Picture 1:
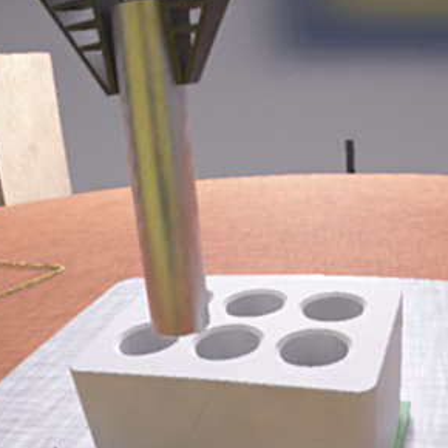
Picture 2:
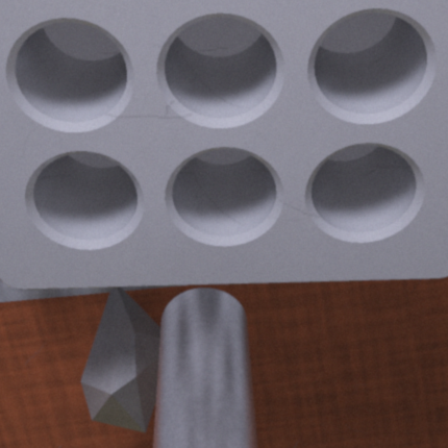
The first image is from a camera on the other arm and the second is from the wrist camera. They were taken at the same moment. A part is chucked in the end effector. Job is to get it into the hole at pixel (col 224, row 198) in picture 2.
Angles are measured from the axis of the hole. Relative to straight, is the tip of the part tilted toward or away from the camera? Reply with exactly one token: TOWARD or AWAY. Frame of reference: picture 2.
AWAY
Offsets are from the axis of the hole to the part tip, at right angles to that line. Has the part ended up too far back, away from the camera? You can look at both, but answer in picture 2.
Yes
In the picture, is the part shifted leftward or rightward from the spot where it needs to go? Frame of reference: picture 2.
It's shifted leftward.
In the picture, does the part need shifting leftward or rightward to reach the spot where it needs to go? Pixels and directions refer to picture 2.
It needs shifting rightward.
